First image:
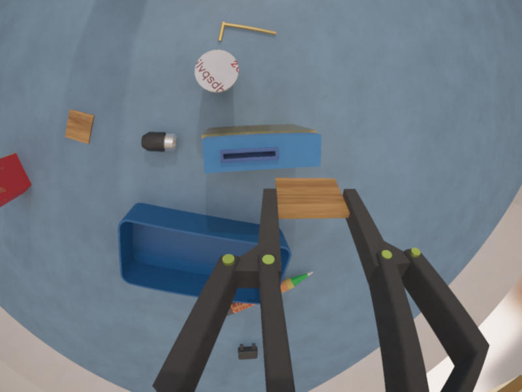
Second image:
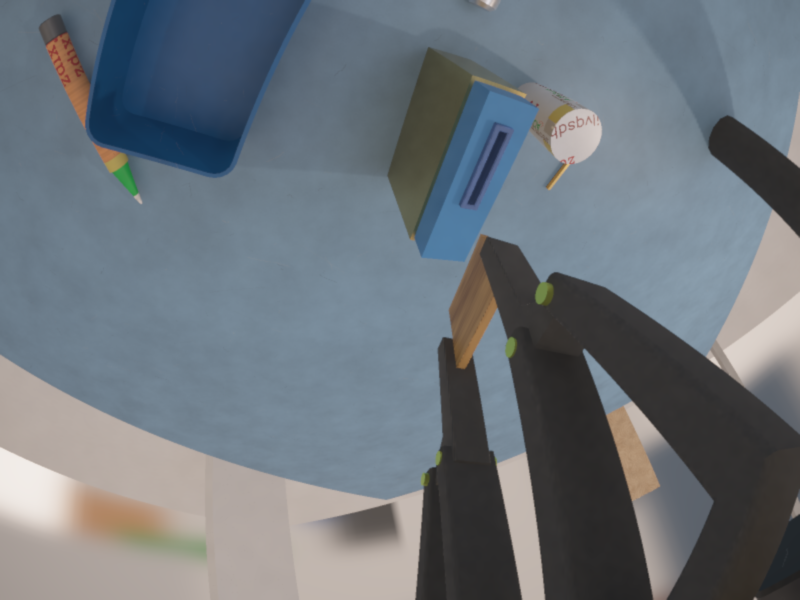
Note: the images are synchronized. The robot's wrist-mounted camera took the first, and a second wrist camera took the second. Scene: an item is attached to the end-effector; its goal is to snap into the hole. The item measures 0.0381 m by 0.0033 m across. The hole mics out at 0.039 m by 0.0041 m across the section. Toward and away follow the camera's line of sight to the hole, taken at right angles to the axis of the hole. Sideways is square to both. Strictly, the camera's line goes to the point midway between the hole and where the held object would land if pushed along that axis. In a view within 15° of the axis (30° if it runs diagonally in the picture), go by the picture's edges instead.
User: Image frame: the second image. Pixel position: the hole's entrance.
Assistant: (486, 170)

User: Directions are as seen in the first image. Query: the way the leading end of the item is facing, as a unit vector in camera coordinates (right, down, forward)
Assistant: [0.01, -0.59, 0.81]

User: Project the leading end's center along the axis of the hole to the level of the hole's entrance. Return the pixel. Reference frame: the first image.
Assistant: (291, 166)

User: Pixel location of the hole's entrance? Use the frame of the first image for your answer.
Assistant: (249, 155)

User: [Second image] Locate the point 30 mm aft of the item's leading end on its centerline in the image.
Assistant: (478, 320)

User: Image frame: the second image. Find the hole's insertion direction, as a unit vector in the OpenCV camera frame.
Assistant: [-0.20, -0.73, 0.65]

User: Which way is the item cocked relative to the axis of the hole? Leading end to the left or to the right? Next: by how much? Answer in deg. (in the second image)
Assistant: Right, 3 deg

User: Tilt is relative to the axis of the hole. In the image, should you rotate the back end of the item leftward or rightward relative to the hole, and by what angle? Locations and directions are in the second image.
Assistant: Rightward, 3°

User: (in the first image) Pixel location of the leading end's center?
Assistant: (305, 180)

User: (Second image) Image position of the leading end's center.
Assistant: (467, 274)

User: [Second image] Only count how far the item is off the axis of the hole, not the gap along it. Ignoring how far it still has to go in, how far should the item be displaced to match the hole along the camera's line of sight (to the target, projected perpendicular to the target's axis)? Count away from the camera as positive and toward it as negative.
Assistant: -13.3 mm

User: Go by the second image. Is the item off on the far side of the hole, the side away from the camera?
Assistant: Yes

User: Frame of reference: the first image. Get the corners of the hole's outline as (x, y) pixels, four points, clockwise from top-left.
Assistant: (223, 154), (275, 151), (275, 156), (223, 159)

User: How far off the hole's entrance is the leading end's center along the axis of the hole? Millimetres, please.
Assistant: 36.2 mm

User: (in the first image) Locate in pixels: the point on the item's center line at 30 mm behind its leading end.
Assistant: (312, 210)

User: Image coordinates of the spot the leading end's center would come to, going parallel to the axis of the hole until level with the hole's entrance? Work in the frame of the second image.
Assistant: (443, 222)

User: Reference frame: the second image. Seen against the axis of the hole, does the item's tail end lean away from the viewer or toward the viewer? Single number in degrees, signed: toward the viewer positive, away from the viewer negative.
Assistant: 17

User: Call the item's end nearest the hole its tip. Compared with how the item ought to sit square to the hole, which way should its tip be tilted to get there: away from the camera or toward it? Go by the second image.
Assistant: Toward it

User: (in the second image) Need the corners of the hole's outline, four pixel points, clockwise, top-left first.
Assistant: (499, 131), (507, 133), (474, 206), (467, 204)

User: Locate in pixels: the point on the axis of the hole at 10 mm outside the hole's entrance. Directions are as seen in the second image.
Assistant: (495, 181)

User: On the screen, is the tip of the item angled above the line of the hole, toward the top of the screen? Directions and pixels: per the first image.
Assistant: Yes
